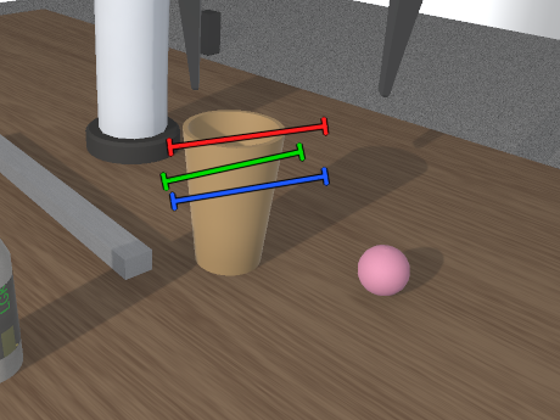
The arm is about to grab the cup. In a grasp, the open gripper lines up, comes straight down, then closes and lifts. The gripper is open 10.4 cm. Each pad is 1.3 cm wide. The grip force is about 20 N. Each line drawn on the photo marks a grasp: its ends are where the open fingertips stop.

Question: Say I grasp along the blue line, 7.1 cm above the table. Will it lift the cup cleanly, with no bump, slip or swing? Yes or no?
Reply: No
